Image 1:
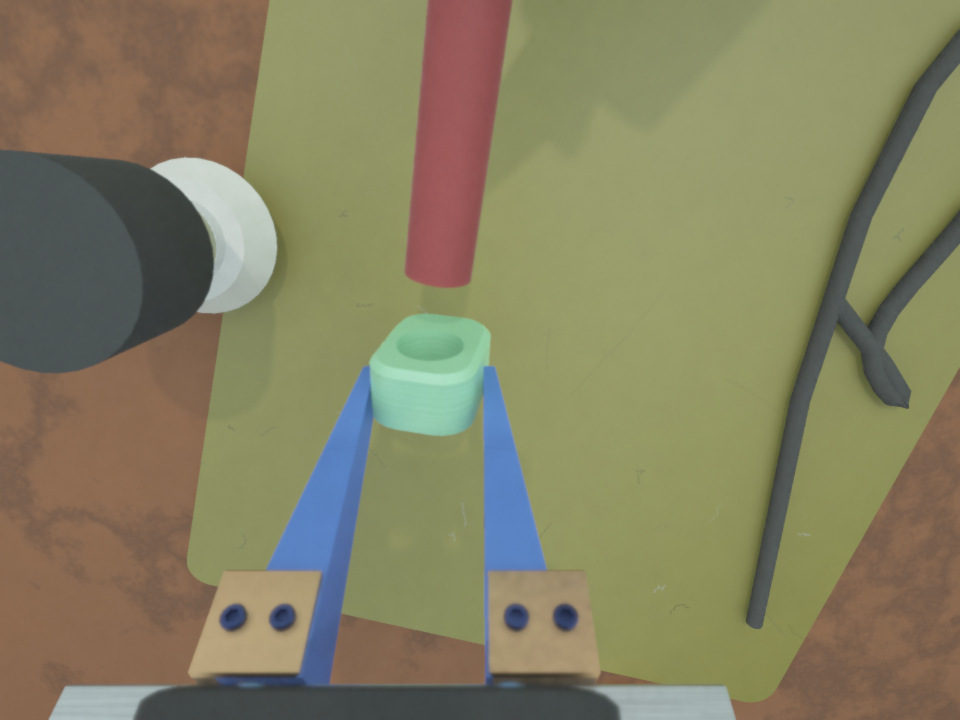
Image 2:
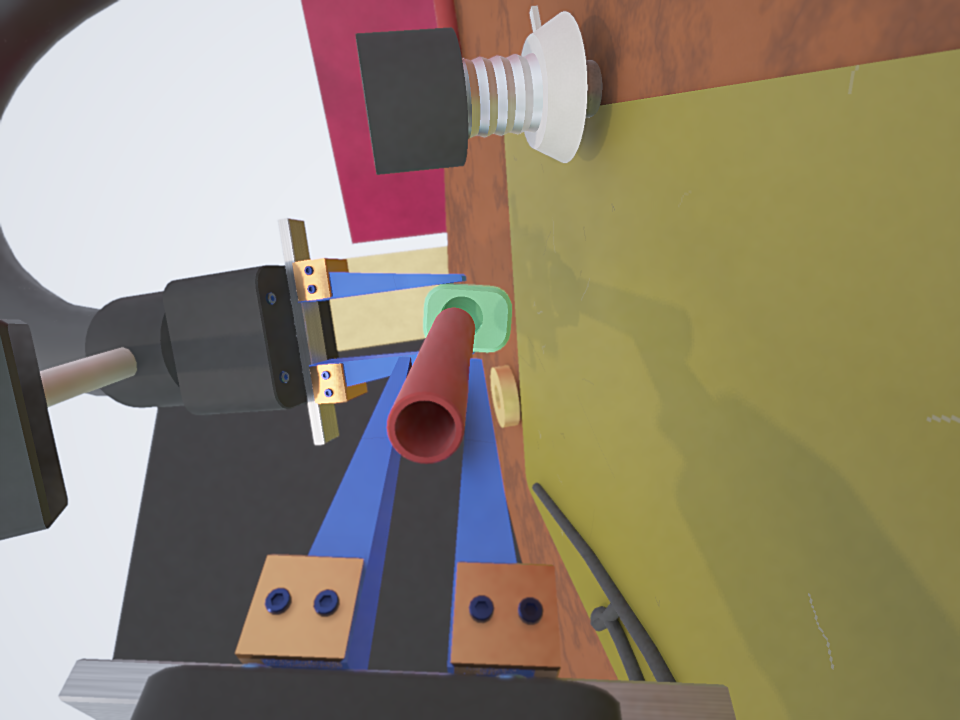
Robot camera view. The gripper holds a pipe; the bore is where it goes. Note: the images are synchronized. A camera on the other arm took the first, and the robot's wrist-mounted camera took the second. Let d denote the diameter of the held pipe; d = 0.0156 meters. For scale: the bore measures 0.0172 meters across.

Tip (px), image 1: (438, 275)
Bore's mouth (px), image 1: (430, 344)
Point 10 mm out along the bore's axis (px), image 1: (430, 307)
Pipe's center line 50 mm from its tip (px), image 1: (467, 24)
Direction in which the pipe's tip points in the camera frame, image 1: [-0.15, 0.87, 0.47]
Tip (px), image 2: (454, 328)
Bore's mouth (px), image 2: (461, 317)
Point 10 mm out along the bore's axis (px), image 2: (459, 320)
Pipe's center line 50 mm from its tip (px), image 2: (443, 366)
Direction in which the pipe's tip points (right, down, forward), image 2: [0.02, -0.27, 0.96]
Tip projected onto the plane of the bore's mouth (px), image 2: (457, 322)
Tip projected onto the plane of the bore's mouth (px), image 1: (436, 348)
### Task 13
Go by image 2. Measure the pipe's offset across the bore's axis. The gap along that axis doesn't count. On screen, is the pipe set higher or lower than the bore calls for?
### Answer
lower
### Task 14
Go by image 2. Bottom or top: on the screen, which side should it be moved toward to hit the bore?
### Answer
top
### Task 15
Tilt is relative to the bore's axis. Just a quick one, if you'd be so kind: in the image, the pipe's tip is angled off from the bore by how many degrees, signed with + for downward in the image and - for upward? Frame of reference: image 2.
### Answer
-5.5°
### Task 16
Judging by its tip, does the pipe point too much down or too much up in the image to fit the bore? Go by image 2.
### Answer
up
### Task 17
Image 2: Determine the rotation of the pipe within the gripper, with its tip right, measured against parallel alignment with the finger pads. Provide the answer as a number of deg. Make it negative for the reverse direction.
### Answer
-0.7
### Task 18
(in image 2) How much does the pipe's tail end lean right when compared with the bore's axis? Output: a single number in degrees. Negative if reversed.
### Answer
+0.9
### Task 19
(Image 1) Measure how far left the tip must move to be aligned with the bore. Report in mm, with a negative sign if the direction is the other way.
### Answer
+1.7
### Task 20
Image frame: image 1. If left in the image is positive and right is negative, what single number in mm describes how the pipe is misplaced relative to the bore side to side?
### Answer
-1.7 mm
